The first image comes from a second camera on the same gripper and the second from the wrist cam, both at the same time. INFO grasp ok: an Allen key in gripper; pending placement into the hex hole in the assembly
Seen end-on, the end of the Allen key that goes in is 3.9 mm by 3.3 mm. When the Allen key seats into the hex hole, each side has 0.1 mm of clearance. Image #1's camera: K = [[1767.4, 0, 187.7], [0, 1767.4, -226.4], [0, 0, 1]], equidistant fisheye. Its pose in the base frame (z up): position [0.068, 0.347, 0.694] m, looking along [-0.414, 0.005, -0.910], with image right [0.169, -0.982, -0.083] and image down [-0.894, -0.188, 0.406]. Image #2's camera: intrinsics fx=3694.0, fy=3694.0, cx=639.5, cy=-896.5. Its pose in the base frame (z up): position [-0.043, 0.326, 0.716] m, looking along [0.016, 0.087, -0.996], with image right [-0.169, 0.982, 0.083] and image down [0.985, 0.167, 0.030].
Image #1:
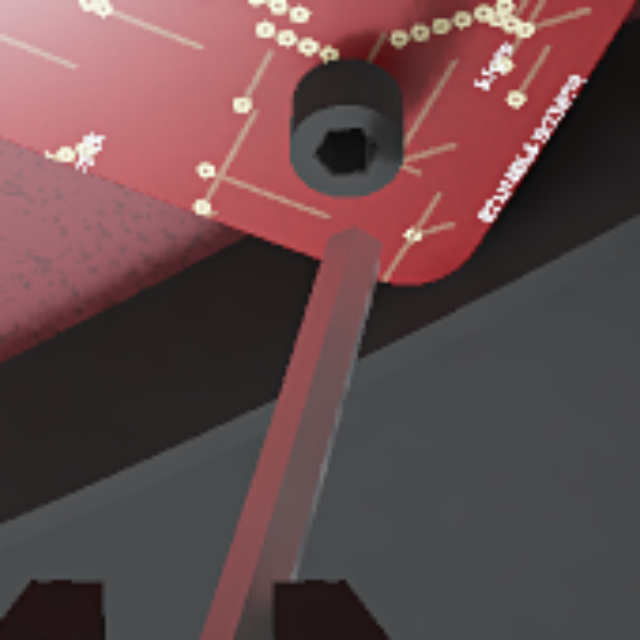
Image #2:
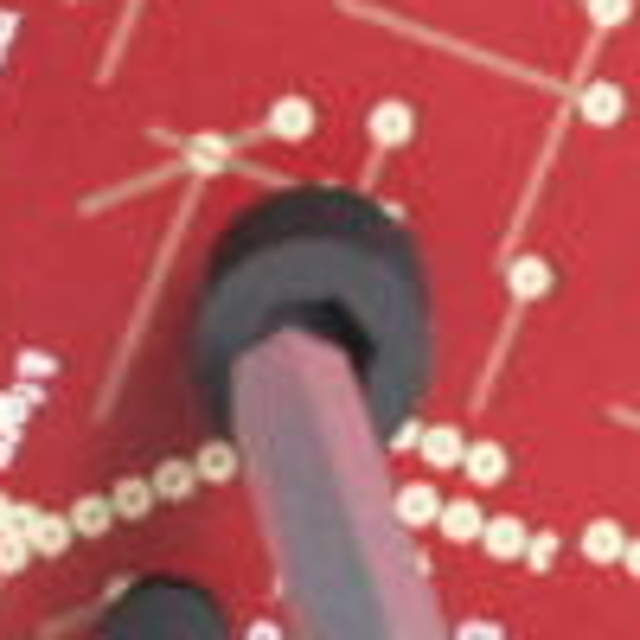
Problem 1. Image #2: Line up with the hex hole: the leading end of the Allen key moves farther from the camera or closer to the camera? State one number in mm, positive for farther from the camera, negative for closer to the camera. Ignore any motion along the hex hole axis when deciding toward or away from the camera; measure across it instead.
2
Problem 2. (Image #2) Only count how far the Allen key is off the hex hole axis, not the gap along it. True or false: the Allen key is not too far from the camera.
True
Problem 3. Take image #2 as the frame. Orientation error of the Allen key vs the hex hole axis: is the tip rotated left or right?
left
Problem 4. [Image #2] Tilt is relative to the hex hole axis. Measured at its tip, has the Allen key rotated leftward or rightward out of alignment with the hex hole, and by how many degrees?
Leftward, 9°
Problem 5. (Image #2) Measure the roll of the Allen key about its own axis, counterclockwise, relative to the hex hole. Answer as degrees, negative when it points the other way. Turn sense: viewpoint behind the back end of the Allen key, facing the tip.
23
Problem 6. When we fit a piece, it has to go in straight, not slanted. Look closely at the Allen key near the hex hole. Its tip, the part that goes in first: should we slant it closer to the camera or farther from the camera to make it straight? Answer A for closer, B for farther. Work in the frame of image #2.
B
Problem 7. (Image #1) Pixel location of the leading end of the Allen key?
[355, 249]
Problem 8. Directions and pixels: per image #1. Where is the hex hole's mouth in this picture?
[346, 152]
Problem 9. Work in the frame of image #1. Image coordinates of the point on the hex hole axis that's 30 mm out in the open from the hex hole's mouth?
[340, 484]
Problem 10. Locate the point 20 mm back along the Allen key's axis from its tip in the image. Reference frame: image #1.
[296, 452]
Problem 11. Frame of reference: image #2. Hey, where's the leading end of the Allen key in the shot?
[287, 385]
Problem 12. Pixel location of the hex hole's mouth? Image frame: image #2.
[312, 358]
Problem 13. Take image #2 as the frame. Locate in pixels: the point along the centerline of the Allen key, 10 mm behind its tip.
[339, 547]
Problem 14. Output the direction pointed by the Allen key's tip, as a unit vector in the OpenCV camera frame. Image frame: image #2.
[-0.24, -0.11, 0.97]
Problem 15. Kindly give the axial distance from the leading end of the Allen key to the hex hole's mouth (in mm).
8
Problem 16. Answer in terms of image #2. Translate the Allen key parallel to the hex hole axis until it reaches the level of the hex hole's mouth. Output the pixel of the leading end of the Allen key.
[290, 296]
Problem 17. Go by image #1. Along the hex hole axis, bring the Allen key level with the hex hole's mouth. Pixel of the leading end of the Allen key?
[355, 177]
